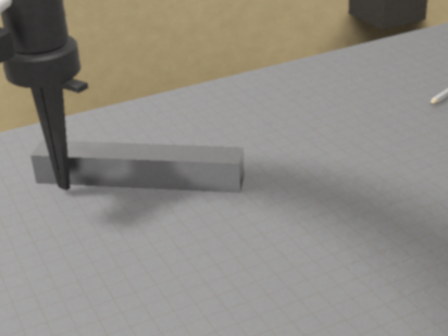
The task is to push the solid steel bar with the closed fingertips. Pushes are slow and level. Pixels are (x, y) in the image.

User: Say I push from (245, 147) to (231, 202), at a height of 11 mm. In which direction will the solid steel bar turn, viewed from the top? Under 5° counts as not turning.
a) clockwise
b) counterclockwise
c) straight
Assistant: a
